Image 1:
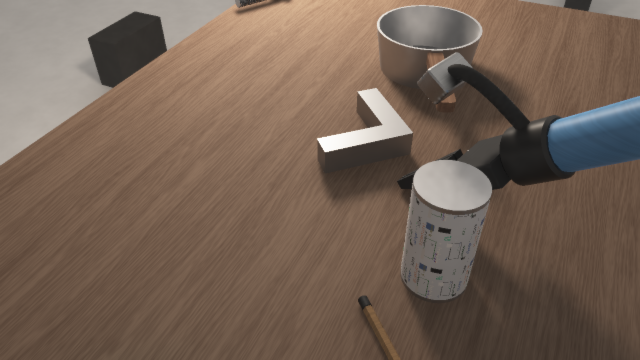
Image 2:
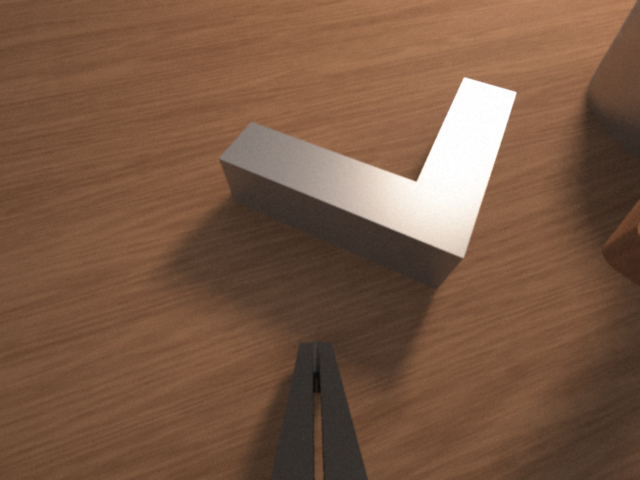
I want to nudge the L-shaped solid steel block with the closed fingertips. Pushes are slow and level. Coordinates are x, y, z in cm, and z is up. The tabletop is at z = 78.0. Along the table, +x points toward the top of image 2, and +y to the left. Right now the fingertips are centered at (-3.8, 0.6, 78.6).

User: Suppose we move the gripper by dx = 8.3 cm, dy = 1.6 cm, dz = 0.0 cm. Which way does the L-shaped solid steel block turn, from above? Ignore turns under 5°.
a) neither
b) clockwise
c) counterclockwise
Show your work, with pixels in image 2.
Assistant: The push goes from (315, 350) to (287, 192).
In image 2, it goes mostly up.
The center of mass is at (393, 182). Projected to the push's height, it's at (389, 195).
The push's line passes left of the center of mass.
Pushing up, left of the center of mass, turns it clockwise.
Answer: b
